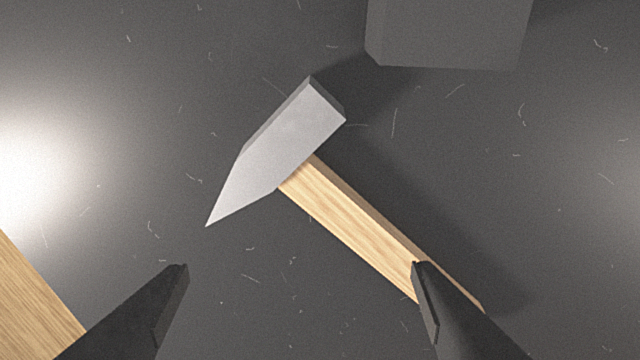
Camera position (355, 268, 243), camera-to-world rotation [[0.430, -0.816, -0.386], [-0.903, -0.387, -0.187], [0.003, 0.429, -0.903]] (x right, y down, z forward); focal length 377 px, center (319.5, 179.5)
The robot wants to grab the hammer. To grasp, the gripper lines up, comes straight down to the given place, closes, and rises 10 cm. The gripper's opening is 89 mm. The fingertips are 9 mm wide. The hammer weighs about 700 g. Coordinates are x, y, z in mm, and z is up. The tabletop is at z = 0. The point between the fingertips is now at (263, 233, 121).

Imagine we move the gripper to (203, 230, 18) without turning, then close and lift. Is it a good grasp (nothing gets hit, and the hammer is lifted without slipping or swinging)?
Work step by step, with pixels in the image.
Open fingertips: (212, 239) and (337, 238)
Their height above the table: 18 mm
Way in: a finger hits the hammer at (338, 236).
Answer: No

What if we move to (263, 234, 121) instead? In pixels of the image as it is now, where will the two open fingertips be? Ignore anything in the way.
(186, 270) and (408, 267)

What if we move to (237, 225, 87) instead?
(210, 270) and (383, 267)
